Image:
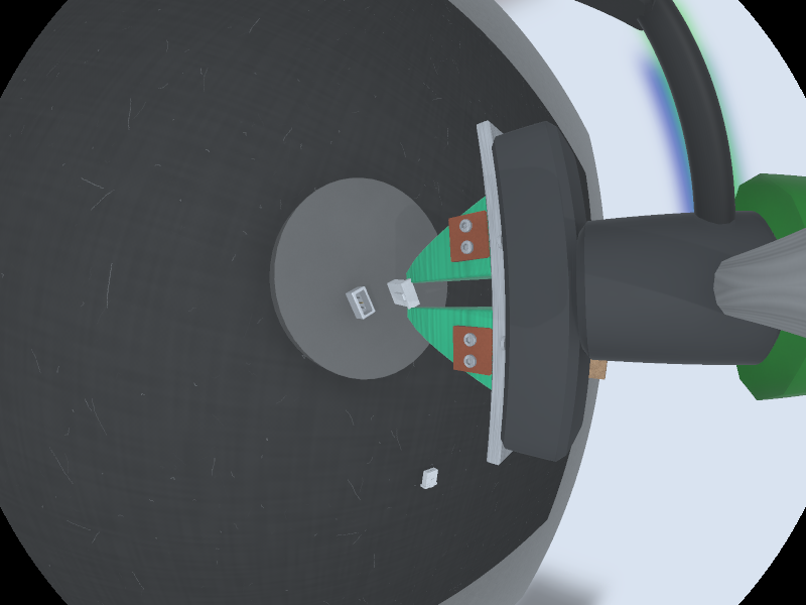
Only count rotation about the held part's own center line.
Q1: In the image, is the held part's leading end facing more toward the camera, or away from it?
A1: Away
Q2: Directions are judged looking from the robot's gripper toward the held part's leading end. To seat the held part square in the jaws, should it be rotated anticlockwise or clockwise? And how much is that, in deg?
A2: Clockwise, 24.2°
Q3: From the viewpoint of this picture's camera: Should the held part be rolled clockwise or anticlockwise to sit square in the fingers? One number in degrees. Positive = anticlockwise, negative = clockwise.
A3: -24.2
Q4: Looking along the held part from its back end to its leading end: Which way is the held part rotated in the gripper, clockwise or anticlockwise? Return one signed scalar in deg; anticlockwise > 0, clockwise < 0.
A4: 24.2
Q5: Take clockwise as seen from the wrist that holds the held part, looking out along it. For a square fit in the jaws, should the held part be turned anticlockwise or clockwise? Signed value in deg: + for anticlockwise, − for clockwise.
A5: -24.2
